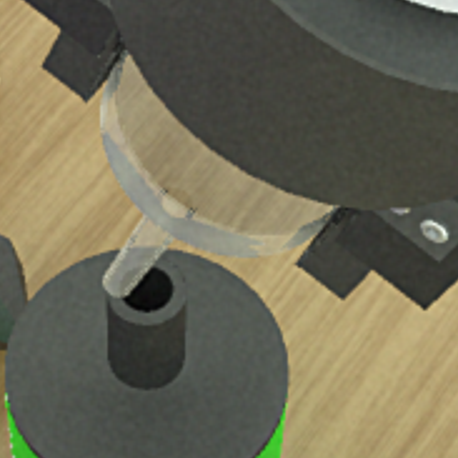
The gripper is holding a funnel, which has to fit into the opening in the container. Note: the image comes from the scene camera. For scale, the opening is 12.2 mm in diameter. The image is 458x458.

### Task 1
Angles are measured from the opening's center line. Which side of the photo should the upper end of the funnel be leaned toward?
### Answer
The left.
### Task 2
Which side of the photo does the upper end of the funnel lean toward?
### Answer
The right.
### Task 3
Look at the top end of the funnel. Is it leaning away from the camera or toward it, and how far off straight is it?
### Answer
Toward the camera, 7 degrees
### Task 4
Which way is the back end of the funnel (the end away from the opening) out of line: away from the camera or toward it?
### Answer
Toward it
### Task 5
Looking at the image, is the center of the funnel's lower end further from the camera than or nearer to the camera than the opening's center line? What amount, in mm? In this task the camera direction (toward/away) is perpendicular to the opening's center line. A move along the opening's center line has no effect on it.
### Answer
4 mm nearer
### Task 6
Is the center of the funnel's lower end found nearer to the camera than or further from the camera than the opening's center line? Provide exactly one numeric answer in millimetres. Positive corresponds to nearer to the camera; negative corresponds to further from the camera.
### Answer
4
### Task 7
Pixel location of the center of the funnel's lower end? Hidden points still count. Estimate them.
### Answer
(117, 283)
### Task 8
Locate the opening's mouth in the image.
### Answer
(146, 288)
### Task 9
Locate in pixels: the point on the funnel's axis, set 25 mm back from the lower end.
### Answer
(151, 237)
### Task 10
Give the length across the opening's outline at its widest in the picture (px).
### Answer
54
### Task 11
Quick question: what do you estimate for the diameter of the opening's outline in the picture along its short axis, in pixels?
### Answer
46
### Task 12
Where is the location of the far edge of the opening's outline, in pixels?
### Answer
(146, 265)
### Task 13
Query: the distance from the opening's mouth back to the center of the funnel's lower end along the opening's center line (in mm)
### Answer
9
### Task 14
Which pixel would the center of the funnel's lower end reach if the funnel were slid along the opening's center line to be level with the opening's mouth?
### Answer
(117, 305)
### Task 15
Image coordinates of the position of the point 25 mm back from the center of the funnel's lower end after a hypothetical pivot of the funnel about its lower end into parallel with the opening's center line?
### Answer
(116, 221)
